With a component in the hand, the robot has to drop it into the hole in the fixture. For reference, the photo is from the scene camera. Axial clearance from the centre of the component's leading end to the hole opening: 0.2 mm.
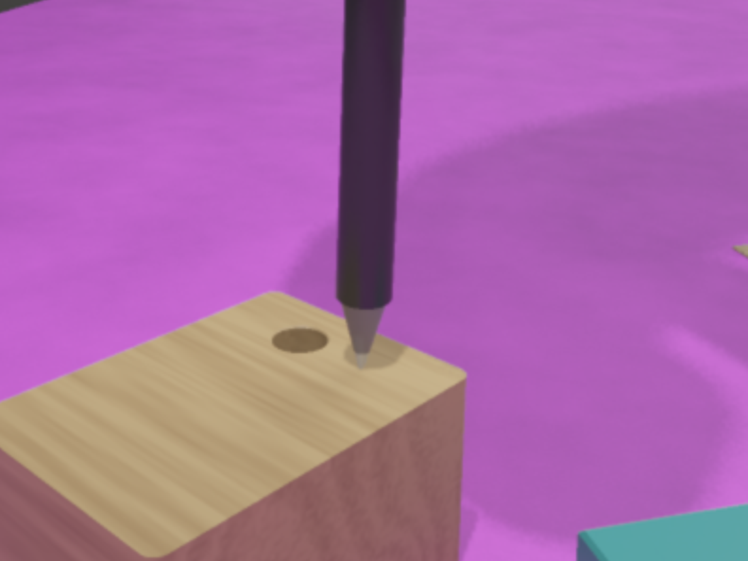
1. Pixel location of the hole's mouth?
(299, 339)
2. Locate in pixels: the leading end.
(361, 367)
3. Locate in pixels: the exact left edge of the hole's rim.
(271, 338)
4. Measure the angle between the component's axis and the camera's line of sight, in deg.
59
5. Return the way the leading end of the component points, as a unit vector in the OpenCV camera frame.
[-0.02, 0.96, 0.27]
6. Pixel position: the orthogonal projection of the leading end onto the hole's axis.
(299, 338)
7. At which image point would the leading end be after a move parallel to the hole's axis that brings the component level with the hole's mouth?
(361, 368)
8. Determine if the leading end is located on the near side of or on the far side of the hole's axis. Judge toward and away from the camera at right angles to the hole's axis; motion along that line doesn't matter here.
near side
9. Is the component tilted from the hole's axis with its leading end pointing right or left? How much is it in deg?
1° left
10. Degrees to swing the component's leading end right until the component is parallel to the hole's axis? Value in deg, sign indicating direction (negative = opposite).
1
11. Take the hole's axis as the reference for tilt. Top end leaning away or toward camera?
toward
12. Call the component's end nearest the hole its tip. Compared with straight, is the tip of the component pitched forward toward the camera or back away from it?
The tip is pitched back away from the camera.
